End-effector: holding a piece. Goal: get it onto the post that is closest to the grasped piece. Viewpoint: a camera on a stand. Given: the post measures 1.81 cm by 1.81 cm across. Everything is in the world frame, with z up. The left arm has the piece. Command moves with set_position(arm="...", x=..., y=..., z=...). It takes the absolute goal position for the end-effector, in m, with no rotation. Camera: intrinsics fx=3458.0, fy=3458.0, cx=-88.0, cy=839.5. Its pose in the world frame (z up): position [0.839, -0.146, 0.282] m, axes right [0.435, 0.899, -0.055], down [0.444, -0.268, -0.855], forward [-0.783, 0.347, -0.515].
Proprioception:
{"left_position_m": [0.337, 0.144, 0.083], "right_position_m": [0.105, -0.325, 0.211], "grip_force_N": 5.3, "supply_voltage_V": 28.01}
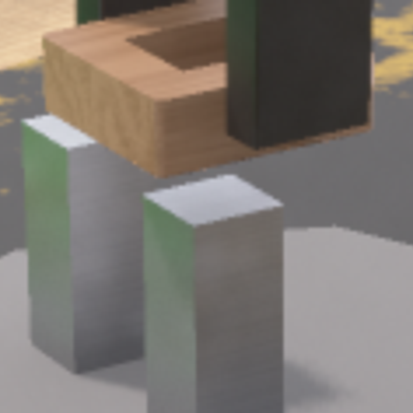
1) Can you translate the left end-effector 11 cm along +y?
set_position(arm="left", x=0.337, y=0.254, z=0.083)
